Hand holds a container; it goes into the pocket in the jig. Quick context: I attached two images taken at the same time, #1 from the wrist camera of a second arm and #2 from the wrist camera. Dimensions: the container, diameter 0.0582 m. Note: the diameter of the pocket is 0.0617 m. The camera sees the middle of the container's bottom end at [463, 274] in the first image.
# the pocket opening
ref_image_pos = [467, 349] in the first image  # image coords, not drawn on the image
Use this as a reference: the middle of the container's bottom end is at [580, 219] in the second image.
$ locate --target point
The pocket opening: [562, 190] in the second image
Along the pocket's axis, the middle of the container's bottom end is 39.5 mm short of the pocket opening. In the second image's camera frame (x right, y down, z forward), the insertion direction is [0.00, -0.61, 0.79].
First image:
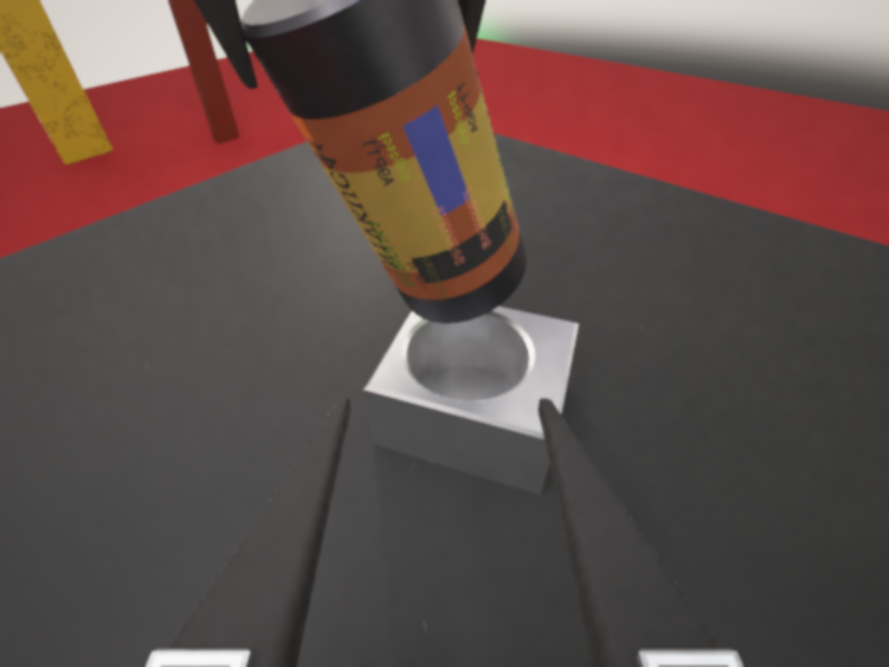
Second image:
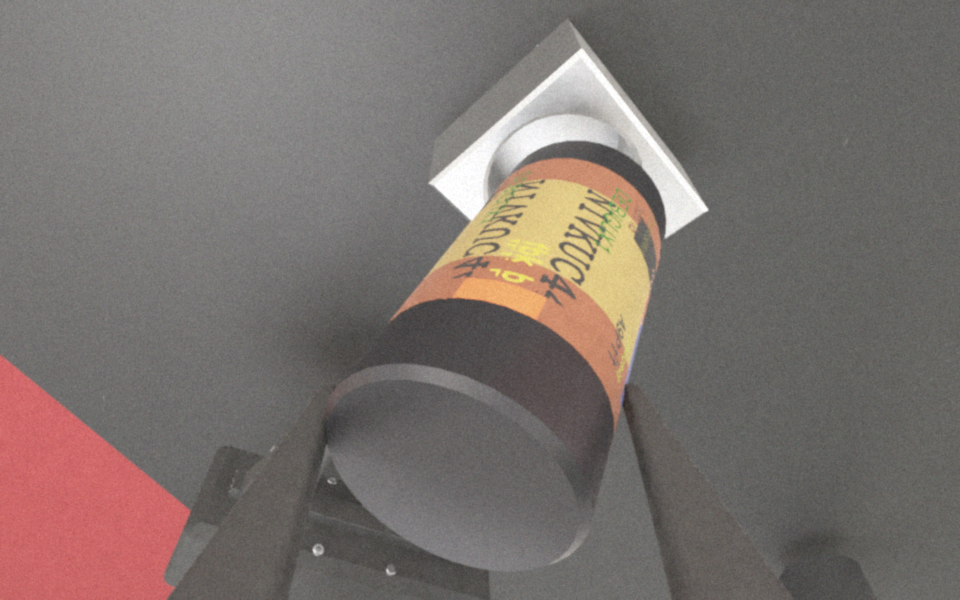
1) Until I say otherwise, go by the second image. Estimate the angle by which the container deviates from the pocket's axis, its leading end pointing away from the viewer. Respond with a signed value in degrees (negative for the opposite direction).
8
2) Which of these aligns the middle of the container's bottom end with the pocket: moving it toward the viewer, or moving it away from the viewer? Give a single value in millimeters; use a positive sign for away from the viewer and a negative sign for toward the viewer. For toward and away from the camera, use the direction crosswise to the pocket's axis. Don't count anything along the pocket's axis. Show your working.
The second image: leading end at [580, 219], pocket at [562, 190]
The first image: leading end at [463, 274], pocket at [467, 349]
Let g be the gap along the axis, d the offset away from the second image's camera, and s the offset to the right in the second image
s ≈ 3.8 mm
In the second image it looks 11.4 mm out along the axis: 0.47 g + 0.88 d - 0.01 s = 11.4
In the first image it looks 33.6 mm out along the axis: 0.7 g - 0.45 d + 0.55 s = 33.6
Solving: g = 39.7 mm, d = -8.2 mm
So: 8.2
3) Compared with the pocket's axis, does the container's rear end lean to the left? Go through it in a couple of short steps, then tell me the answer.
Leading end at [580, 219]
50 mm back along its center line: [540, 297]
If it were straight, that would be at [603, 308]
The difference has a component of 58.4 px to the left
At about 3.55 px/mm, that's 58.4 / 3.55 = 16.5 mm
Its rear end leans asin(16.5 / 50) = 19° that way, so its leading end points to the right
So: yes
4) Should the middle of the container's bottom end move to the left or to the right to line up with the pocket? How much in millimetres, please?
3.8 mm left
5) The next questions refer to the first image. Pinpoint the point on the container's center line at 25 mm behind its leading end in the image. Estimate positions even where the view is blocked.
[445, 233]
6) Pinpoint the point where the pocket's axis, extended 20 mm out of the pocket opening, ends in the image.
[469, 319]
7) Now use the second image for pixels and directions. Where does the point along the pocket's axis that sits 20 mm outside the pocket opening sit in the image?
[568, 214]
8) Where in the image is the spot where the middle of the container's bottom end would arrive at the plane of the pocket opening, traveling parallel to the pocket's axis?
[567, 169]
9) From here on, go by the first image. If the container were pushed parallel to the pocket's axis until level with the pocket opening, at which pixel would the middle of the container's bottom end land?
[461, 337]
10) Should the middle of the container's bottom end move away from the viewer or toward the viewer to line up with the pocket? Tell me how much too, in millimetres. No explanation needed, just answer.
8.2 mm toward
